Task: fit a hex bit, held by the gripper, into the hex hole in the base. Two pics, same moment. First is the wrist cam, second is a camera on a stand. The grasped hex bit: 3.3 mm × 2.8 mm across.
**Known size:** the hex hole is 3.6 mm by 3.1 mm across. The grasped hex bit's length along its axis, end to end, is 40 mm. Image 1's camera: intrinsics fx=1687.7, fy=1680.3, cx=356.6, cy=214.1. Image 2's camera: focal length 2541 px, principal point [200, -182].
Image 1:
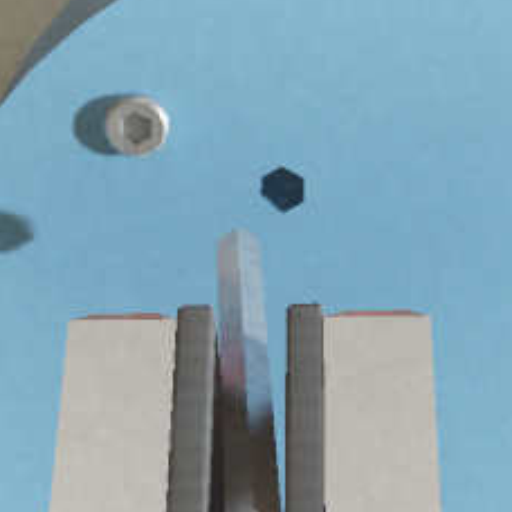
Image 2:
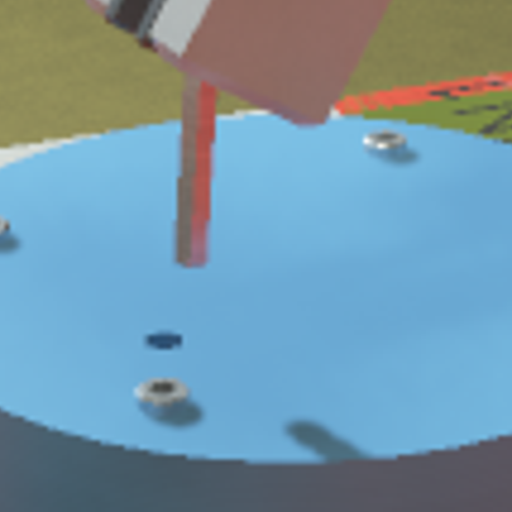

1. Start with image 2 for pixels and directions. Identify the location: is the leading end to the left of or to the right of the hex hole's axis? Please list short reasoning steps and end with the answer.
Leading end at [190, 262], hex hole at [164, 340]
Gap along the axis ≈ 8.3 mm
Pushed straight in, it lands at [191, 351]
Its miss has a component of 27.2 px to the right
Scale that way ≈ 11.55 px/mm
Offset = 27.2 / 11.55 = 2.4 mm
So: Right
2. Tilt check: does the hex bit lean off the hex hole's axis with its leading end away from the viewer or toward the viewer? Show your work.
If it were straight, the hex bit would be seen about 65° from end-on
It's seen about 71° from end-on
Its rear end leans 71 - 65 = 6° away from the viewer, so its leading end points toward the viewer
So: Toward
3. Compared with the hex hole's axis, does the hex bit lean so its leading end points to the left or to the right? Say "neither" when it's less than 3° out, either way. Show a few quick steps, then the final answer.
Leading end at [190, 262]
10 mm back along its center line: [196, 149]
If it were straight, that would be at [188, 153]
The difference has a component of 8.3 px to the right
At about 11.83 px/mm, that's 8.3 / 11.83 = 0.7 mm
Its rear end leans asin(0.7 / 10) = 4° that way, so its leading end points to the left
So: Left
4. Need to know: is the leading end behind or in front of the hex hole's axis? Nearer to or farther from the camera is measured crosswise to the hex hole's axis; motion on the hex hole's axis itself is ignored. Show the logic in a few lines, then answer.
Image 2: leading end at [190, 262], hex hole at [164, 340]
Image 1: leading end at [237, 248], hex hole at [282, 190]
Let g be the gap along the axis, d the offset away from image 2's camera, and s the offset to the right in image 2
s ≈ 2.4 mm
In image 2 it looks 6.5 mm out along the axis: 0.89 g + 0.45 d = 6.5
In image 1 it looks -2.8 mm across the axis (right is positive): 0.92 d - 0.4 s = -2.8
Solving: g = 8.3 mm, d = -2.0 mm
So: In front
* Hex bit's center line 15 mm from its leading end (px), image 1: [244, 365]
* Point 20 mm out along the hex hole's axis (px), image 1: [278, 299]
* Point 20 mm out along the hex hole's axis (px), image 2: [160, 126]
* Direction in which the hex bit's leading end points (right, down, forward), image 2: [-0.06, 0.99, 0.16]
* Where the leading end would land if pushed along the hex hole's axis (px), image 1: [242, 206]
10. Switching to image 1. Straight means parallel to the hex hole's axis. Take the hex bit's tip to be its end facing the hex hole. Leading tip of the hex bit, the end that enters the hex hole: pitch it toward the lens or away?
Away
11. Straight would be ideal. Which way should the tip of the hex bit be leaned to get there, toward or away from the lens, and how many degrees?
Away from the lens, 6°
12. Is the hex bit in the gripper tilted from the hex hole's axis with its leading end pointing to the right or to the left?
Left
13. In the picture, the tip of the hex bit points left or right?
left
